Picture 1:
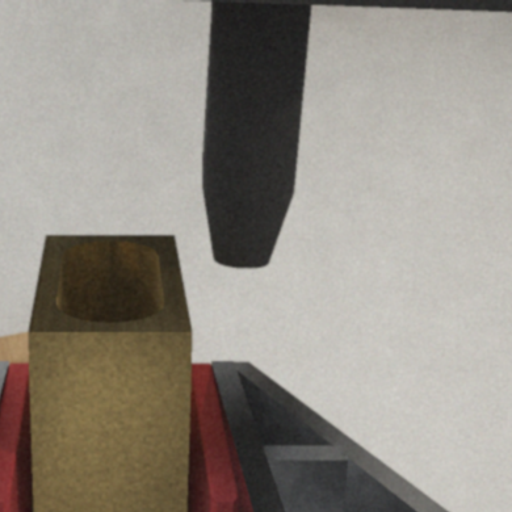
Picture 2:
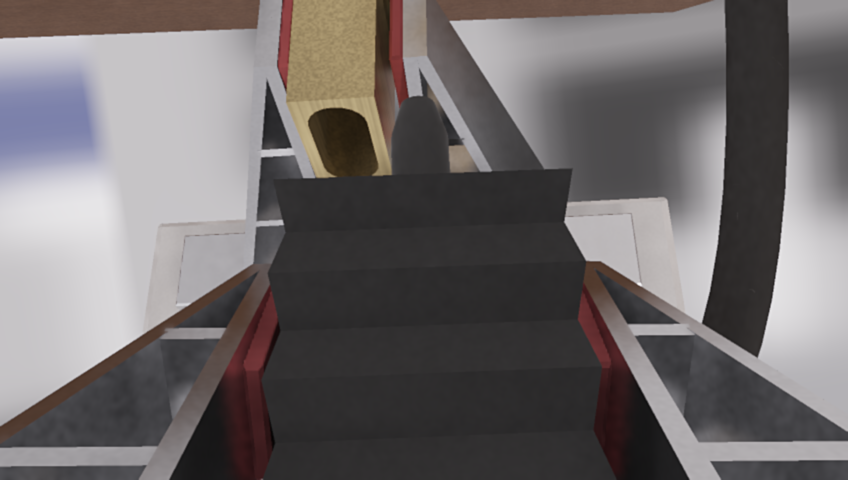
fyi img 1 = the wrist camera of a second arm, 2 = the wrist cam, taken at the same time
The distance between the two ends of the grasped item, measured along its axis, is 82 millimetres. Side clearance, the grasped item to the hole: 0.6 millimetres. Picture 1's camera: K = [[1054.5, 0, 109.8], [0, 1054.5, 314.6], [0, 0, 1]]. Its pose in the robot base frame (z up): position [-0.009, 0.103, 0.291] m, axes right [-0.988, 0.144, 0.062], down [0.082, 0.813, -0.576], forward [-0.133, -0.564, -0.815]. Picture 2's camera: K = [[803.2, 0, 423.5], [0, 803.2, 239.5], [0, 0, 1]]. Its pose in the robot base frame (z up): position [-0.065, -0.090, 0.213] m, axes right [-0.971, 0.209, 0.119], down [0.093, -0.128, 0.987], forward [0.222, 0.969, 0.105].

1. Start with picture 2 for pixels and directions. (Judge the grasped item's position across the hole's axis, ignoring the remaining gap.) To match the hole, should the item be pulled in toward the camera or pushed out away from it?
Pushed out

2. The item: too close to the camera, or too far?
Too close

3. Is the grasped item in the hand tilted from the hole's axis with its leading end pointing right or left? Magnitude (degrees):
left, 1°

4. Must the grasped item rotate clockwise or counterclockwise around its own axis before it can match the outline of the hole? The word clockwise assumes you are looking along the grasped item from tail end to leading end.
counterclockwise

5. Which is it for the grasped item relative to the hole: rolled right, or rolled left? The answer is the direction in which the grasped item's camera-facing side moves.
right

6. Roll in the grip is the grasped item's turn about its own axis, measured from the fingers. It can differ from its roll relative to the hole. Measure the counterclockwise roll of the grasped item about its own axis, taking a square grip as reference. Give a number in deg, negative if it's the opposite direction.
0

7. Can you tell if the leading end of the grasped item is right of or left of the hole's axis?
right

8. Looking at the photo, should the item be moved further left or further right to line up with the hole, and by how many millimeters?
Further left, 12.2 mm

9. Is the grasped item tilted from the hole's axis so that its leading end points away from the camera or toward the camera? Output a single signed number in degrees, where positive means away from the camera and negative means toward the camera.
2

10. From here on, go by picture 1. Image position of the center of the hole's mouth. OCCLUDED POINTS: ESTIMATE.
(110, 277)

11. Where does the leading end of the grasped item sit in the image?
(239, 247)

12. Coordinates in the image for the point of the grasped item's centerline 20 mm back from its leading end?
(255, 48)

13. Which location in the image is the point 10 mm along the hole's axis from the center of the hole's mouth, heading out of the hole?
(110, 176)

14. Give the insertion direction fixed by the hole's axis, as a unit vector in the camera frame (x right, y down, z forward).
[0.00, 0.93, 0.38]

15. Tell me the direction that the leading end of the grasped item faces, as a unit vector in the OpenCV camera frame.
[-0.03, 0.94, 0.35]

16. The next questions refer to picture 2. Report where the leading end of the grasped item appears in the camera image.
(418, 122)

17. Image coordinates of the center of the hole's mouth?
(344, 146)

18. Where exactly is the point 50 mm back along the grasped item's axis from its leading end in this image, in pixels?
(431, 428)

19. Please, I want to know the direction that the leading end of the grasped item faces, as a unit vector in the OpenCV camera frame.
[-0.04, -0.88, 0.47]

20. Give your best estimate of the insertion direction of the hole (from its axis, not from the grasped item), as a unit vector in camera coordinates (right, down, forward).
[-0.01, -0.90, 0.44]

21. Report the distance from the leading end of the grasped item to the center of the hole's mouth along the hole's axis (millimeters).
0.7 mm

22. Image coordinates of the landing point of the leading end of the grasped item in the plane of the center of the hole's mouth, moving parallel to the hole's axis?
(418, 118)

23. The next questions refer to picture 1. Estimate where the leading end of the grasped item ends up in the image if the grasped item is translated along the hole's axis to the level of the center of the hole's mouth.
(239, 254)
